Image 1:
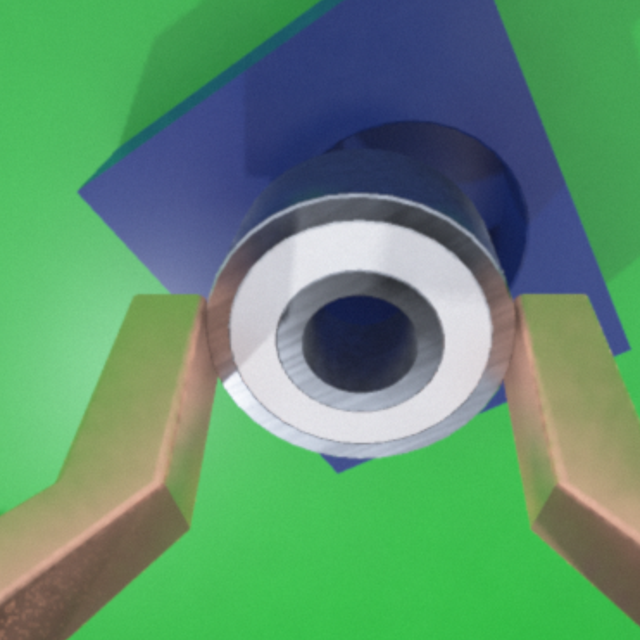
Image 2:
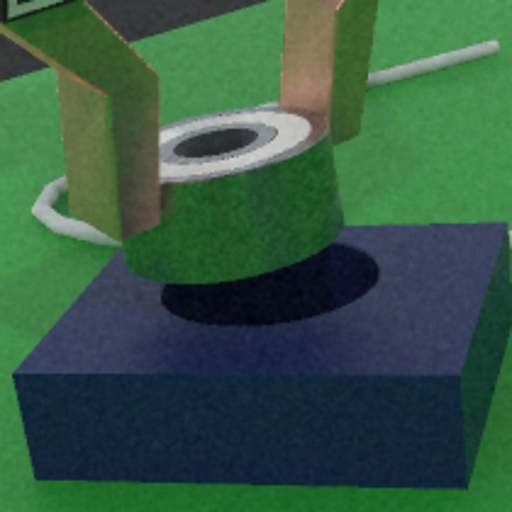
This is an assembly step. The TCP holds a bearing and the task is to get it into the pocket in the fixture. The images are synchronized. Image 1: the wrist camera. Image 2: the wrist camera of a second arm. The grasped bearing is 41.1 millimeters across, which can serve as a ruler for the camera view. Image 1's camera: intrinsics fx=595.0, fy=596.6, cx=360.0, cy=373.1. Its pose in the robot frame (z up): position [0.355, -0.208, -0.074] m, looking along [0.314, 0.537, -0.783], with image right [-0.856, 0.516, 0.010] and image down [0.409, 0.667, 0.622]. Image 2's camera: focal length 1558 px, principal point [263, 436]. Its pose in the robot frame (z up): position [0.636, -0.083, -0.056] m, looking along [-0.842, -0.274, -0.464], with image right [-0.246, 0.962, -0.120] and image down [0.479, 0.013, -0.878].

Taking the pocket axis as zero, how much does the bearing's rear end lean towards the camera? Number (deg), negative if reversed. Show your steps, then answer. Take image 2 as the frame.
If it were straight, the bearing would be seen about 70° from end-on
It's seen about 71° from end-on
Its rear end leans 71 - 70 = 1° away from the camera, so its leading end points towards the camera
Final answer: -1
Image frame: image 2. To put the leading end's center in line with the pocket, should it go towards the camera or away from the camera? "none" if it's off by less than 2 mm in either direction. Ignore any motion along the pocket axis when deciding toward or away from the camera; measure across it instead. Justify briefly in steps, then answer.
Image 2: leading end at [234, 239], pocket at [269, 280]
Image 1: leading end at [362, 282], pocket at [405, 249]
Let g be the gap along the axis, d the offset away from image 2's camera, and s the offset to the right in image 2
s ≈ -5.5 mm
In image 2 it looks 8.2 mm out along the axis: 0.93 g + 0.37 d = 8.2
In image 1 it looks -7.4 mm across the axis (right is positive): 0.79 d + 0.62 s = -7.4
Solving: g = 10.8 mm, d = -5.1 mm
Final answer: Away
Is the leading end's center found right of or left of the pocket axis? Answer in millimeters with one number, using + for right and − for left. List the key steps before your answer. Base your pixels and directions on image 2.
Leading end at [234, 239], pocket at [269, 280]
Gap along the axis ≈ 10.9 mm
Pushed straight in, it lands at [242, 293]
Its miss has a component of 29.1 px left
Scale that way ≈ 5.31 px/mm
Offset = 29.1 / 5.31 = 5.5 mm
Final answer: -5.5
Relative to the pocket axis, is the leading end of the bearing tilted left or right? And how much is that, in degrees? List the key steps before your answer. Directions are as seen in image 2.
Leading end at [234, 239]
10 mm back along its center line: [224, 187]
If it were straight, that would be at [227, 187]
The difference has a component of 3.1 px left
At about 5.53 px/mm, that's 3.1 / 5.53 = 0.6 mm
Its rear end leans asin(0.6 / 10) = 3° that way, so its leading end points right
Final answer: Right, 3 degrees
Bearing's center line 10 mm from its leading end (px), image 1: [361, 314]
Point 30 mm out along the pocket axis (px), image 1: [420, 353]
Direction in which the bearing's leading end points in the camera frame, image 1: [0.02, -0.58, 0.81]
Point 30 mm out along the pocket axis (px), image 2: [250, 127]
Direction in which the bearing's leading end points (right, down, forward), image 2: [0.18, 0.88, 0.45]
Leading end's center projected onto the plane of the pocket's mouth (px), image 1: [361, 250]
